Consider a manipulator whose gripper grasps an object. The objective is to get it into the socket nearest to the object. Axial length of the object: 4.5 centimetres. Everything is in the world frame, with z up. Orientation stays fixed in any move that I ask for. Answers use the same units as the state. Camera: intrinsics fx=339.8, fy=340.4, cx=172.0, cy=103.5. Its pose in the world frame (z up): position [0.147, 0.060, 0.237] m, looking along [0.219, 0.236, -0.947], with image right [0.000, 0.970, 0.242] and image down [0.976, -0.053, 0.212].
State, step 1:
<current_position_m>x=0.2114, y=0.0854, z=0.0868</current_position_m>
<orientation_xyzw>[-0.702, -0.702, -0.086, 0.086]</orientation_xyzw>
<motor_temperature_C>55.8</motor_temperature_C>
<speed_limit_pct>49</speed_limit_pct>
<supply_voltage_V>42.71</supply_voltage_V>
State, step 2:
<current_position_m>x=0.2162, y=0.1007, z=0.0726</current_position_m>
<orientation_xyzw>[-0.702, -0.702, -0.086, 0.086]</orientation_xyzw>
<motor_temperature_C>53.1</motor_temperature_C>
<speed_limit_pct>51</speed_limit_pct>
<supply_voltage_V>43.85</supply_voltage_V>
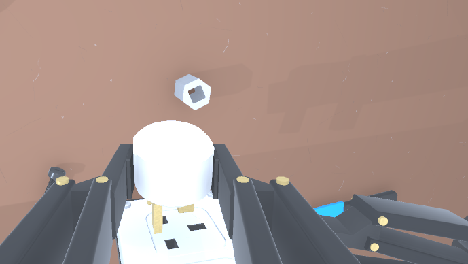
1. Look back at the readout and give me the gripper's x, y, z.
x=0.2162, y=0.1007, z=0.0726
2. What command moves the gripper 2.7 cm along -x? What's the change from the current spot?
x=-0.0270, y=0.0000, z=0.0000
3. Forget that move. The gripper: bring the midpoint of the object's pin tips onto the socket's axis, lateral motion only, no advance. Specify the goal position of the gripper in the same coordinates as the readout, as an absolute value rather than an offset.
x=0.2162, y=0.1073, z=0.0733
